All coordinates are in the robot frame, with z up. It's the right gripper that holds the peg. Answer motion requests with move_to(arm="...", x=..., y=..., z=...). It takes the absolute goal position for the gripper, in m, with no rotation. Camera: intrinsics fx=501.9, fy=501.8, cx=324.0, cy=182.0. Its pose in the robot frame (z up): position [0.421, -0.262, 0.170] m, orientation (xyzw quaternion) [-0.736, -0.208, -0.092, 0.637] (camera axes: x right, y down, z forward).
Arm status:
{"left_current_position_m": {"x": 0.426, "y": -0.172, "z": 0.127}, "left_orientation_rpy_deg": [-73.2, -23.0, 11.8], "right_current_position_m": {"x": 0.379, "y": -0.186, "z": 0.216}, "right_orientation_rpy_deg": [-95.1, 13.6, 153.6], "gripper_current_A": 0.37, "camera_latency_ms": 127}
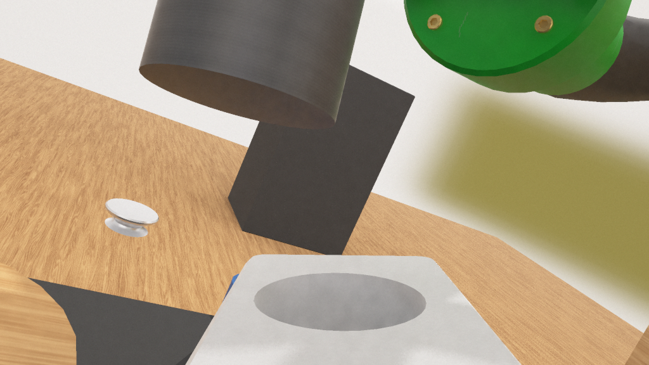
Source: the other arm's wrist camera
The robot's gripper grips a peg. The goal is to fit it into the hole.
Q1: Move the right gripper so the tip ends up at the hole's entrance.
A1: move_to(arm="right", x=0.405, y=-0.175, z=0.191)
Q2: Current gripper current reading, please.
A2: 0.37 A
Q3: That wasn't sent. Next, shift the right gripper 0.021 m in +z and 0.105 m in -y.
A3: move_to(arm="right", x=0.379, y=-0.291, z=0.237)
